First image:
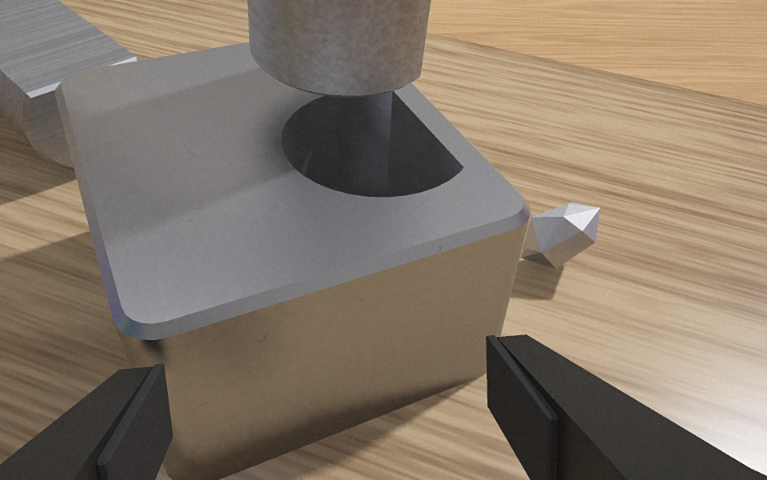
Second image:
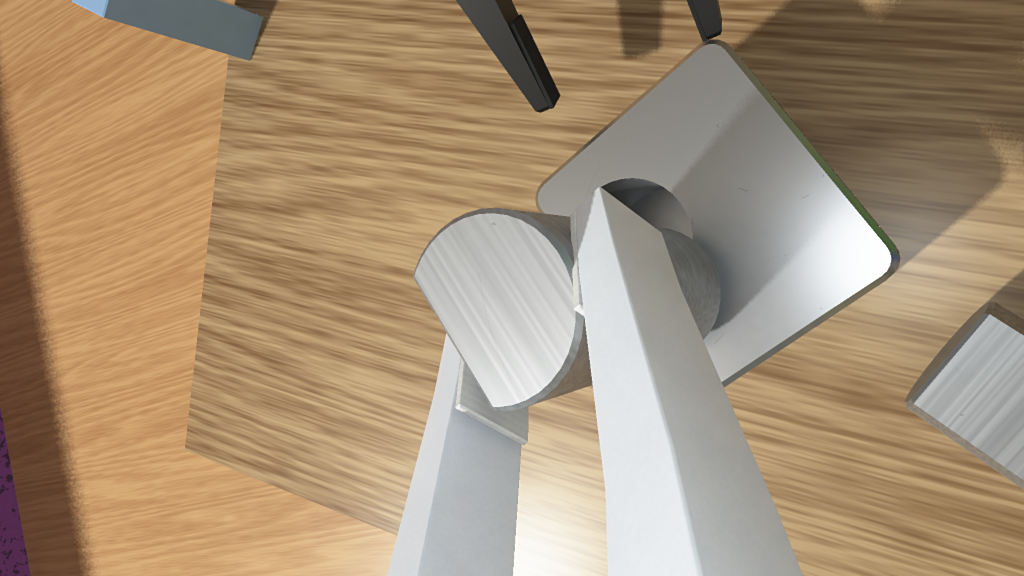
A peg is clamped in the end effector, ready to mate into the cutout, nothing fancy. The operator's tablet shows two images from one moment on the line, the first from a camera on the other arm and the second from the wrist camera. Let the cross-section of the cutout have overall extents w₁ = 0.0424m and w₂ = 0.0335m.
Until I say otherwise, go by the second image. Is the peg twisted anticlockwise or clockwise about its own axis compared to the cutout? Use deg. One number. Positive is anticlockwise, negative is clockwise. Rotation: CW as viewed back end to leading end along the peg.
0

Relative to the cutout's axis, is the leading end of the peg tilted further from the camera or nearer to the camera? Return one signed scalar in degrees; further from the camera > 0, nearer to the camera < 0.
-3

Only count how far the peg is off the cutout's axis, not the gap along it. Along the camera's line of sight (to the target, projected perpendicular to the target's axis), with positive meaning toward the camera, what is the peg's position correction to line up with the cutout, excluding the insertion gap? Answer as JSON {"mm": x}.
{"mm": -12}

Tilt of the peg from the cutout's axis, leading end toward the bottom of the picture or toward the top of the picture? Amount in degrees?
1 degree down
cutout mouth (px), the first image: [377, 137]
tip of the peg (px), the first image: [341, 51]
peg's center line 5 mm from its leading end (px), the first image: [342, 31]
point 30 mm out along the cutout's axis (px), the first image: [382, 6]
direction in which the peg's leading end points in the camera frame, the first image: [-0.09, 0.72, 0.69]
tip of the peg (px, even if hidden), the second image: [655, 294]
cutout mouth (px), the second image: [628, 242]
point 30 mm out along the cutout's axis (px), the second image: [596, 240]
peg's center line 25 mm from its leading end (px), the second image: [625, 296]
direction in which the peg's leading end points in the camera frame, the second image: [0.49, -0.03, 0.87]
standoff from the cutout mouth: 11 mm
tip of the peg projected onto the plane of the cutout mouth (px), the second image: [664, 292]
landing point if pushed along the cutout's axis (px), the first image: [341, 93]
